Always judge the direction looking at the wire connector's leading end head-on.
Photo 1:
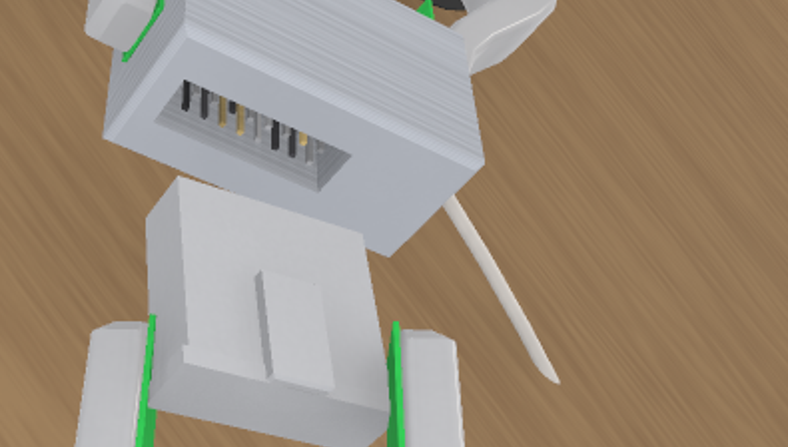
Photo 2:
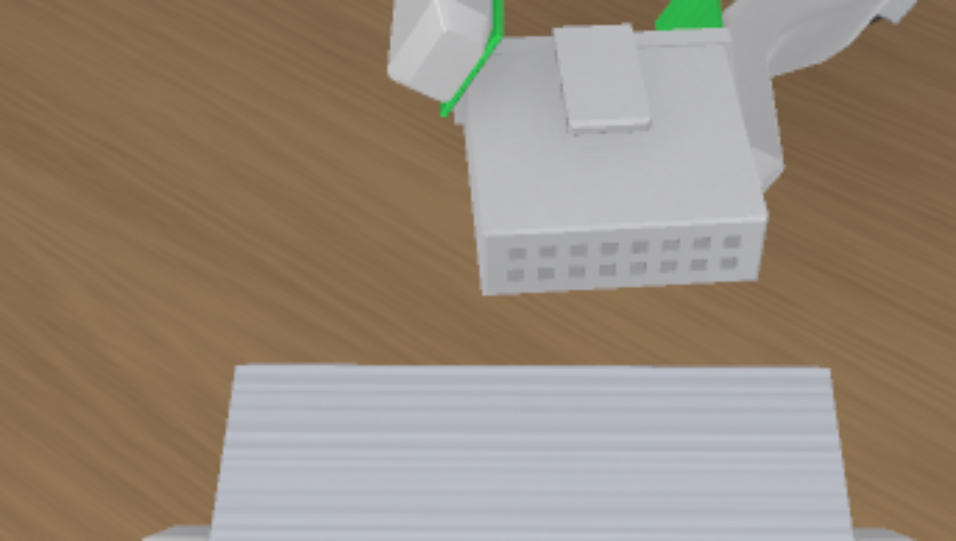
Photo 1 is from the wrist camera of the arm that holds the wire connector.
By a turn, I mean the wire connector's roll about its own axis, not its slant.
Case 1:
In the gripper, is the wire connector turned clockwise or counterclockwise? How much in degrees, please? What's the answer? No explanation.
counterclockwise, 30 degrees
